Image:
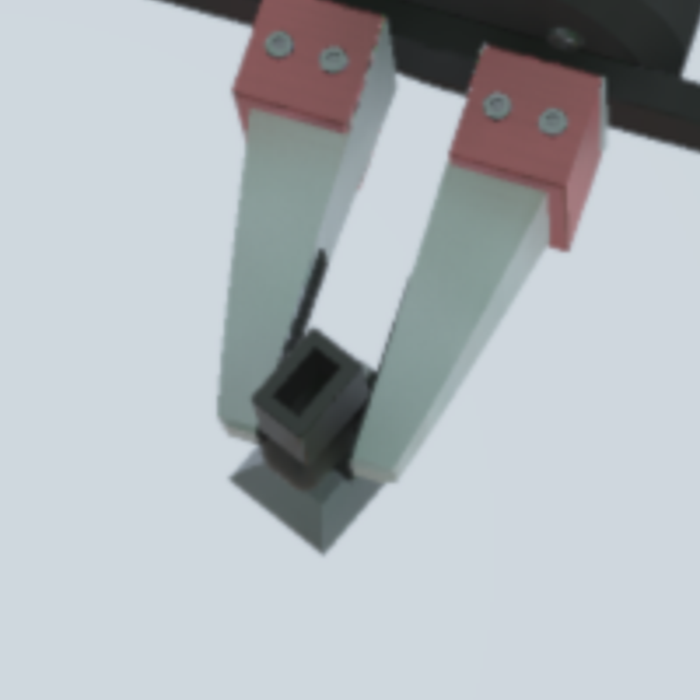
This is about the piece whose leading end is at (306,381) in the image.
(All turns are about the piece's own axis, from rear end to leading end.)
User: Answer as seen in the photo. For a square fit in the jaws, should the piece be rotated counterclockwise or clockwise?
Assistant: Counterclockwise
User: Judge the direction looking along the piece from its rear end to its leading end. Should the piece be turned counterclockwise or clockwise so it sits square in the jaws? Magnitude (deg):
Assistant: Clockwise, 21.4°
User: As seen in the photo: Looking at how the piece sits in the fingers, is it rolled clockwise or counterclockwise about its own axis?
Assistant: Clockwise
